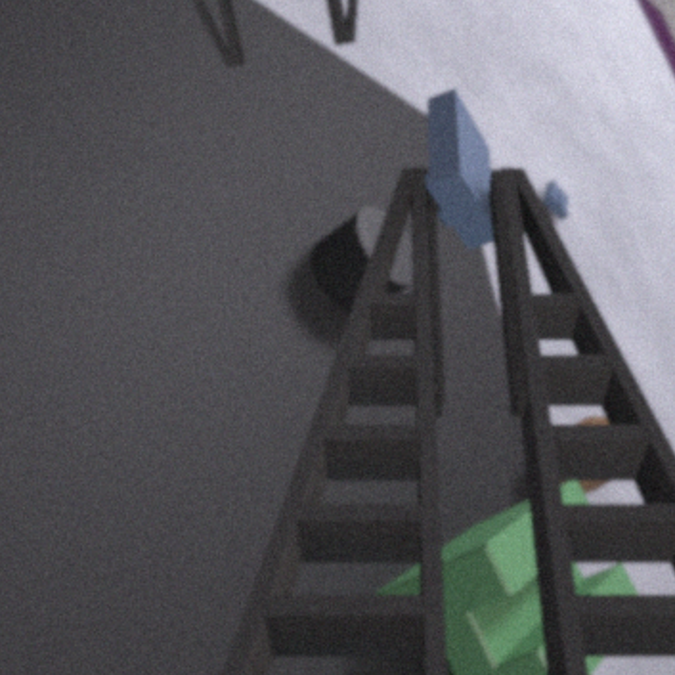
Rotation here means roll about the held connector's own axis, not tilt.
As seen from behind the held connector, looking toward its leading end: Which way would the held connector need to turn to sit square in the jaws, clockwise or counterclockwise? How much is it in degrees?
clockwise, 26.5°
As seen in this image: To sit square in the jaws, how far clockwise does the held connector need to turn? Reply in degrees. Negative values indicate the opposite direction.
+26.5
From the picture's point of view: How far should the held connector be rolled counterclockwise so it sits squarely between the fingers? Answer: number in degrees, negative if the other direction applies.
-26.5
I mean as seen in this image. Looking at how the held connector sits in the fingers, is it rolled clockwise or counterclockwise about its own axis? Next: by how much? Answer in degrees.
counterclockwise, 26.5°
